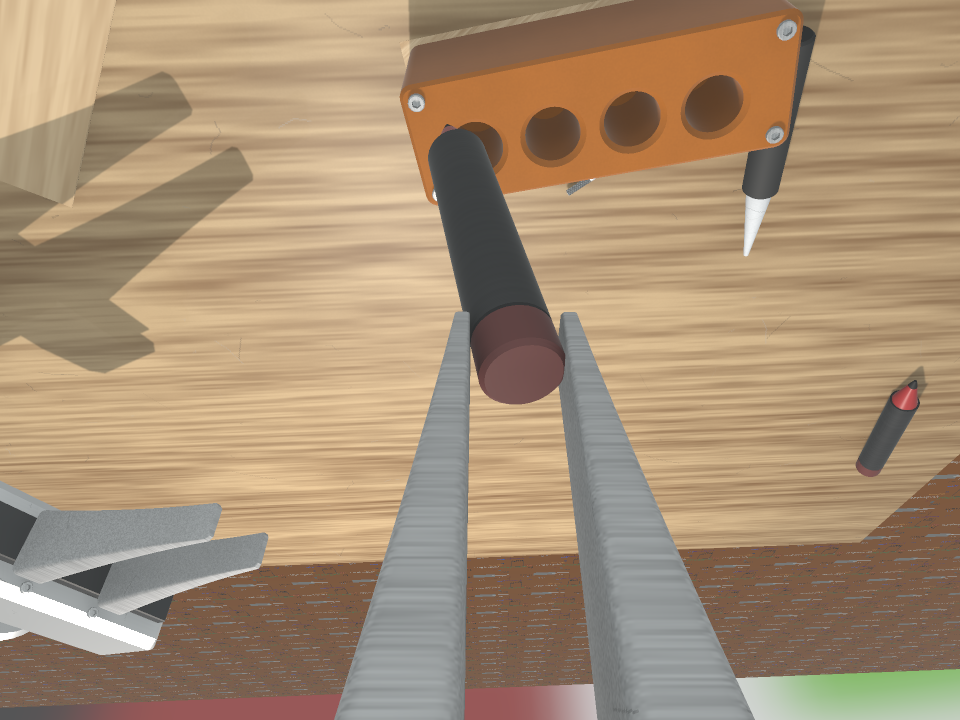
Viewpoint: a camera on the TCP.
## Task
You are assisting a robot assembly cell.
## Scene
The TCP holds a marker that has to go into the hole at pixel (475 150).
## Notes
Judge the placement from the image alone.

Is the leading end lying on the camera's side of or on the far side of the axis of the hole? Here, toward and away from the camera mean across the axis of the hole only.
camera's side
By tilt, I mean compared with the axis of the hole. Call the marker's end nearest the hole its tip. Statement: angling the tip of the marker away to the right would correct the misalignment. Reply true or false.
true
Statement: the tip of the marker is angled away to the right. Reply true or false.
false
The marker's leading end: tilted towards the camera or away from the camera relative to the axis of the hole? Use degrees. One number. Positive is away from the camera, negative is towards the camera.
0.9
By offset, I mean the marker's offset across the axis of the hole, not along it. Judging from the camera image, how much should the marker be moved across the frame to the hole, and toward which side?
10 mm toward the right
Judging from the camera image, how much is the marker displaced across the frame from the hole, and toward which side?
10 mm toward the left
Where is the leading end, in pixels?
(447, 126)
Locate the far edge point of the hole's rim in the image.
(474, 176)
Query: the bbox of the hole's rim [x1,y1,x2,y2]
[448, 124, 503, 176]
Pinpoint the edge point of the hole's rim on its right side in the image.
(503, 152)
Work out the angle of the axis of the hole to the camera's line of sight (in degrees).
24.6
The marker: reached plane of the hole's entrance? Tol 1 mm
no
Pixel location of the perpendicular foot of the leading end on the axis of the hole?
(475, 163)
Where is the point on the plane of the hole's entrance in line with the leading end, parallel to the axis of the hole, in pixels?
(448, 114)
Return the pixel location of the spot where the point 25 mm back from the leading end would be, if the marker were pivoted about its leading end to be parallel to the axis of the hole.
(444, 161)
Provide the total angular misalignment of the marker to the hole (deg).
9.2
